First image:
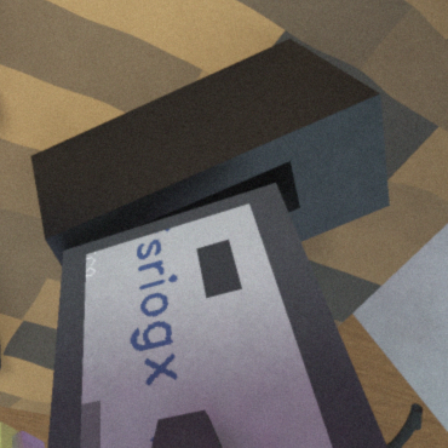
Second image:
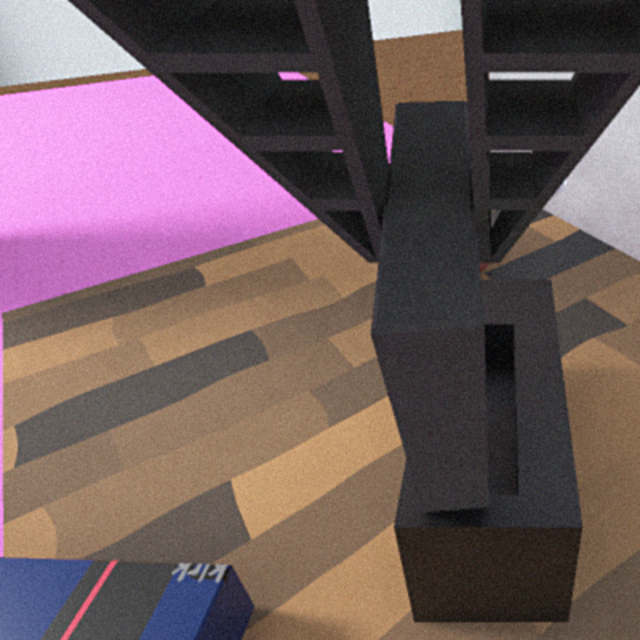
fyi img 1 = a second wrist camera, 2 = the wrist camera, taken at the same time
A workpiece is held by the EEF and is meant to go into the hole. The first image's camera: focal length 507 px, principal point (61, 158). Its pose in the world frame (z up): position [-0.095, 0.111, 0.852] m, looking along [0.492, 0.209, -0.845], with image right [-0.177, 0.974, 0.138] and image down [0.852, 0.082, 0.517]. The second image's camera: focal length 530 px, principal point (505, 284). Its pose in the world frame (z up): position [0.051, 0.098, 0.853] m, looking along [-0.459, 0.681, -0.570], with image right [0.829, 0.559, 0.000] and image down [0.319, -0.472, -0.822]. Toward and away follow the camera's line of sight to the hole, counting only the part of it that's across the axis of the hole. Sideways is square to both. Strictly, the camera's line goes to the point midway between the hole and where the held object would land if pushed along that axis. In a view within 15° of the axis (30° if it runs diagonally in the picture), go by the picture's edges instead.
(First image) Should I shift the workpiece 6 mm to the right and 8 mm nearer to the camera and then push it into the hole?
No. That move goes the wrong way. Swing the workpiece's back end 13° to the right, pivoting on its leading end. Roll it 5° clockwise, as seen from its back end. Move the workpiece 6 mm to the right and 8 mm further from the camera. Then guide it straight in.
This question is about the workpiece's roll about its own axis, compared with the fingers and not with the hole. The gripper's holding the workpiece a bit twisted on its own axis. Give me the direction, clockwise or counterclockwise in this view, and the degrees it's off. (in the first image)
Counterclockwise, 5°
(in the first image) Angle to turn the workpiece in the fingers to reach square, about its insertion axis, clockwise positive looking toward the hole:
+5°
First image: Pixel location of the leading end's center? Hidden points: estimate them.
(171, 235)
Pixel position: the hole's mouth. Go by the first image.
(192, 228)
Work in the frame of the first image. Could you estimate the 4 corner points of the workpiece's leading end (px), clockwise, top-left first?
(67, 249), (272, 184), (285, 219), (88, 277)
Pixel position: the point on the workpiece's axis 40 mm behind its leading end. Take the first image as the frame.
(192, 373)
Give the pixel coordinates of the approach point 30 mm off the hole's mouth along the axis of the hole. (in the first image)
(237, 307)
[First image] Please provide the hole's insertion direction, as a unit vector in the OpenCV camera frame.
[-0.14, -0.52, 0.84]
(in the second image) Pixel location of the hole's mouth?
(483, 394)
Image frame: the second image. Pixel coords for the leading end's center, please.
(453, 395)
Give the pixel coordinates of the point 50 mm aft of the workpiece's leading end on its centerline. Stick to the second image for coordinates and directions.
(438, 259)
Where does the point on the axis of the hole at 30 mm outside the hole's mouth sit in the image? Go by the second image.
(480, 308)
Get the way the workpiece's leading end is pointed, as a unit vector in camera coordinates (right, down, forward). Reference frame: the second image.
[-0.01, 0.67, 0.74]
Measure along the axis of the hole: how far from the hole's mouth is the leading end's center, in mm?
7 mm
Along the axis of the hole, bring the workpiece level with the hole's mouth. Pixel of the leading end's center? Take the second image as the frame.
(454, 412)
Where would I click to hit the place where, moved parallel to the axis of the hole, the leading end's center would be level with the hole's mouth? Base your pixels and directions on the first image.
(164, 220)
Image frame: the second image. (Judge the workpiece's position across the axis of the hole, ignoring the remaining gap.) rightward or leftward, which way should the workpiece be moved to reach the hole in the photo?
rightward
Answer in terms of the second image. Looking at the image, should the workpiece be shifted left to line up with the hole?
No
